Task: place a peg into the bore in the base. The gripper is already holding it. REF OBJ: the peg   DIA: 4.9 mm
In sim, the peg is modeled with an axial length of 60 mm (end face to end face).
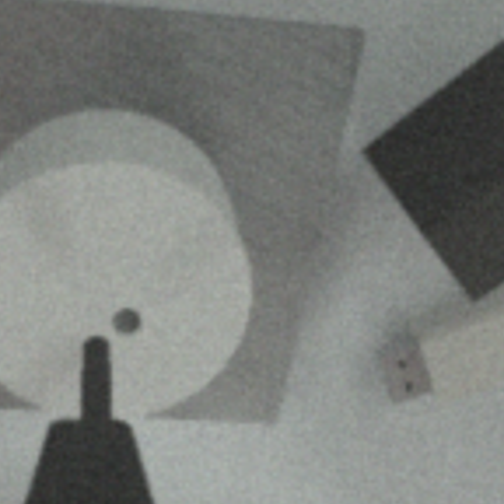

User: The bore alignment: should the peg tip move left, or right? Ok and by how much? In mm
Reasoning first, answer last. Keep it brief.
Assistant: Tip at (96, 348), bore at (126, 322)
Gap along the axis ≈ 7.7 mm
Pushed straight in, it lands at (96, 325)
Its miss has a component of 30.3 px left
Scale that way ≈ 5.66 px/mm
Offset = 30.3 / 5.66 = 5.4 mm
Final answer: Right, 5.4 mm
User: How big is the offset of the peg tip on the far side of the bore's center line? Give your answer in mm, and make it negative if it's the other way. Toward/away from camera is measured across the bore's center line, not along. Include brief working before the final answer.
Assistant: Tip at (96, 348), bore at (126, 322)
Gap along the axis ≈ 7.7 mm
Pushed straight in, it lands at (96, 325)
Its miss has a component of 2.1 px farther from the camera
Scale that way ≈ 4.91 px/mm
Offset = 2.1 / 4.91 = 0.4 mm
Final answer: +0.4
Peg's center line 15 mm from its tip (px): (96, 398)
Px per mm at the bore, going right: 5.7
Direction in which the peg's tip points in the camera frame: [-0.04, -0.55, 0.83]
